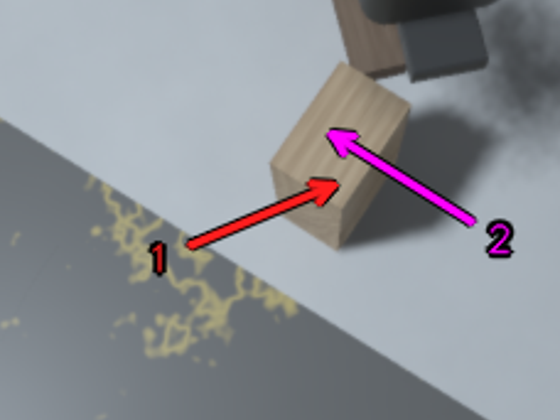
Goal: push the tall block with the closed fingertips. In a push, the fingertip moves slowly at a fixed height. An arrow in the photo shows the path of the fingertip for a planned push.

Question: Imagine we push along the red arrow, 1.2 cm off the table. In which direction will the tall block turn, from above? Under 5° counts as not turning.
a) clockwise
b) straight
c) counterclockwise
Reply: b
